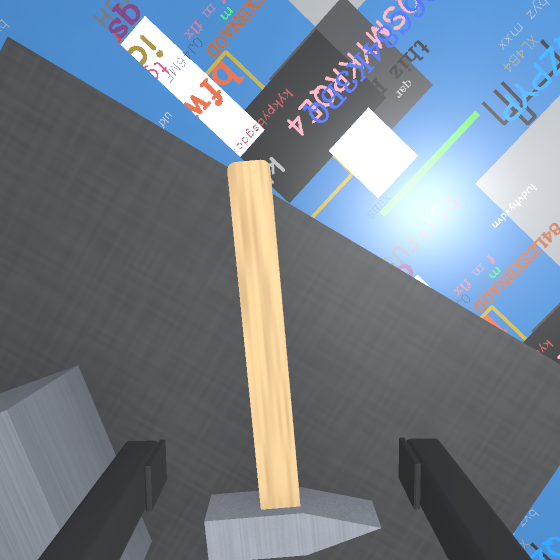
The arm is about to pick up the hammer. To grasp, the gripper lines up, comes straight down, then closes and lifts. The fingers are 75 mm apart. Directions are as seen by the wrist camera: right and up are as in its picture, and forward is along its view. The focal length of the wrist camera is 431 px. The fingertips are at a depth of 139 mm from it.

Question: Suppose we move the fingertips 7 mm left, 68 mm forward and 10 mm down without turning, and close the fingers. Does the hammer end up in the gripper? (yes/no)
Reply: yes

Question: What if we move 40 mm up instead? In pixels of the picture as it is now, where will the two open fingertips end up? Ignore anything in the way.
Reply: (165, 334) and (397, 333)

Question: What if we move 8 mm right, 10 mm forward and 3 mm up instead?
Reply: (197, 437) and (414, 436)
